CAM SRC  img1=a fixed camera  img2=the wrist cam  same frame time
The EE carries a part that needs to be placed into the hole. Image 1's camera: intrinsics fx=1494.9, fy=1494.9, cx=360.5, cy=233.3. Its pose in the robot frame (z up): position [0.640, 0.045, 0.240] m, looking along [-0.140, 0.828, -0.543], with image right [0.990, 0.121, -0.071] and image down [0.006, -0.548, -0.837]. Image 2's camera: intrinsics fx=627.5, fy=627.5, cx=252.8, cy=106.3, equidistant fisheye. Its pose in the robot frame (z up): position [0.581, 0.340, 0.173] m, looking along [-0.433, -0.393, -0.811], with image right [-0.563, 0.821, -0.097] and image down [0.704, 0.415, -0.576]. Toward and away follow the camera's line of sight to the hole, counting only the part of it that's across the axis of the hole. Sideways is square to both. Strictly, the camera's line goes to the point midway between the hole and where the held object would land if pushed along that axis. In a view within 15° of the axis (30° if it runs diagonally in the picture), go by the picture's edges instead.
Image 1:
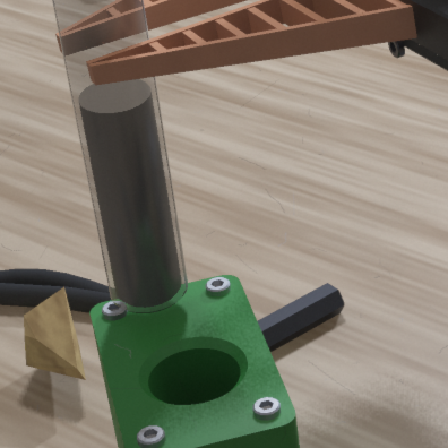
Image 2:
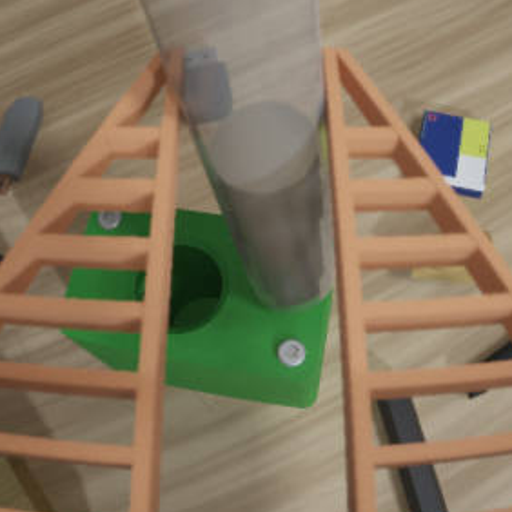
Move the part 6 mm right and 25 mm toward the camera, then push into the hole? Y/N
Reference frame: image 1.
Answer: No. Tilt the part's tail end 2° away from the camera, pivoting on its tip. Then make that move, and guide it straight in.

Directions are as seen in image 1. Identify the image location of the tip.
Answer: (149, 291)

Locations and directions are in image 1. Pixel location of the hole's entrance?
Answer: (193, 369)

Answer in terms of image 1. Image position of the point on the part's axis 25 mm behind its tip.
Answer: (133, 199)

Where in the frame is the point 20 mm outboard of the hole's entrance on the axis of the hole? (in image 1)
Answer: (180, 293)

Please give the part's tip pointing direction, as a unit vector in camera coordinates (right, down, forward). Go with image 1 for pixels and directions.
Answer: [0.06, 0.82, 0.57]

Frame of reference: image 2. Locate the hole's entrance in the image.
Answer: (176, 283)

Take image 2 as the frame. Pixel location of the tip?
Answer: (292, 274)

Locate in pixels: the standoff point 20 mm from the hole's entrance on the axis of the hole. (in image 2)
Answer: (155, 248)

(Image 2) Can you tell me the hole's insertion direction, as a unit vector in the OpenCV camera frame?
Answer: [0.10, 0.58, 0.81]

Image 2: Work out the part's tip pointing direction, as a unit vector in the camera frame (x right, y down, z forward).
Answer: [0.13, 0.58, 0.80]

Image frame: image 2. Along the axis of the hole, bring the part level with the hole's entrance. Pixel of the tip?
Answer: (293, 282)

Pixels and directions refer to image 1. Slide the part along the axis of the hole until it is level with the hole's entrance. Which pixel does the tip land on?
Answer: (153, 310)
